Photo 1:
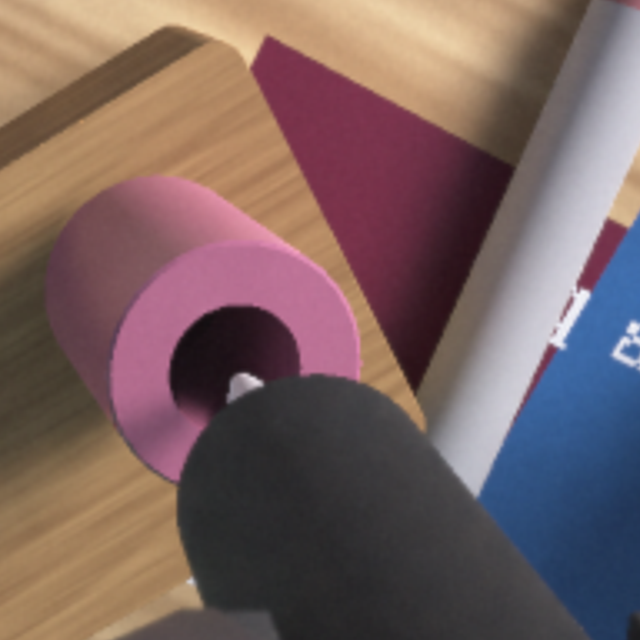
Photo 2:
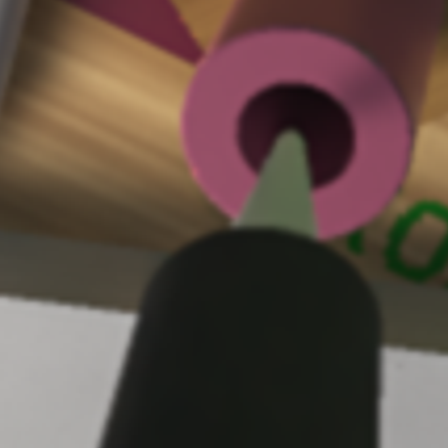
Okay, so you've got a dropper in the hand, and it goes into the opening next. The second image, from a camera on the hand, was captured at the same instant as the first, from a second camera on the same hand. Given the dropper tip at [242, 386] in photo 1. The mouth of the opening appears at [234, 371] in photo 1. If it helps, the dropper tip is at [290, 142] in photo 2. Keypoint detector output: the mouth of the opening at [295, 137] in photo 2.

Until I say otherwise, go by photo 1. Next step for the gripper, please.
Tilt the dropper's tail end 5 deg right, pivoting on its tip. Shift the dropper 1 mm up in the image. Then slide it straight in.
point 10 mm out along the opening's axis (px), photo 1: [261, 398]
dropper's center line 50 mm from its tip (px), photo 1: [346, 575]
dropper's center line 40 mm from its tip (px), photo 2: [253, 378]
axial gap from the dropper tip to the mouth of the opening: 3 mm
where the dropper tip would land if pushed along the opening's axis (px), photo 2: [295, 130]
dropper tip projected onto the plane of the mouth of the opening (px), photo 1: [235, 378]
